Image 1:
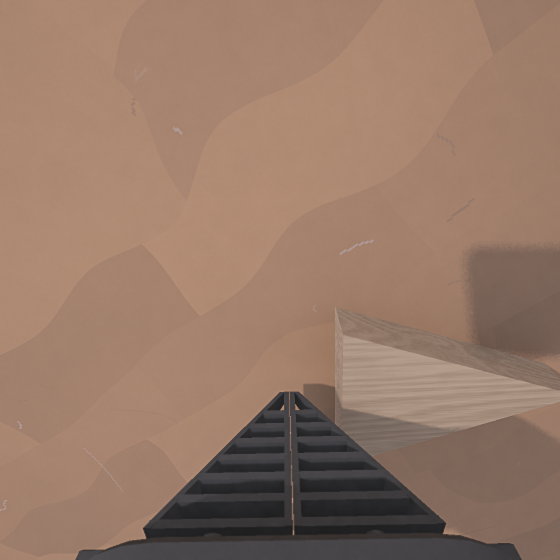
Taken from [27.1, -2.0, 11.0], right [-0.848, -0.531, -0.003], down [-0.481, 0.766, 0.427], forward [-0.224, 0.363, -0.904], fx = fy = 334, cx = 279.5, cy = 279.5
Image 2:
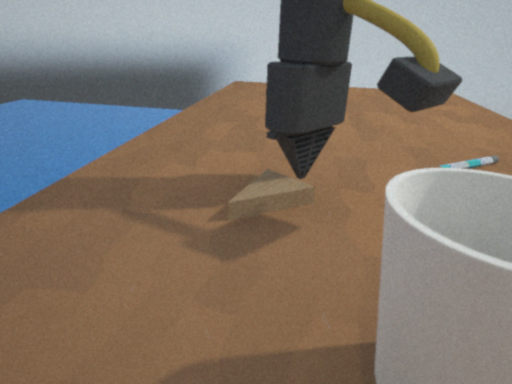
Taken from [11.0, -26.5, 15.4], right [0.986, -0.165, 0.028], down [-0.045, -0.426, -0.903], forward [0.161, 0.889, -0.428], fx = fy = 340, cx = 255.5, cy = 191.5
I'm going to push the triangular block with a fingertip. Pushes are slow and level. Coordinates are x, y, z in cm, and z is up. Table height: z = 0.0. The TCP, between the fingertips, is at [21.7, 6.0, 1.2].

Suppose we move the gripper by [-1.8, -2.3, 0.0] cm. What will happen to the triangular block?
It slides, and turns clockwise by about 10° (seen from above).

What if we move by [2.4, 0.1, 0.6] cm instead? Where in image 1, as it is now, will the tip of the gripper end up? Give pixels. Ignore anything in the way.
[233, 383]

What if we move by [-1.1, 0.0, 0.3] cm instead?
[313, 414]

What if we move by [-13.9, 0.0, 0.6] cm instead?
[541, 527]

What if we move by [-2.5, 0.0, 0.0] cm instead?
[342, 422]

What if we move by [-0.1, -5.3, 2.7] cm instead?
[404, 344]
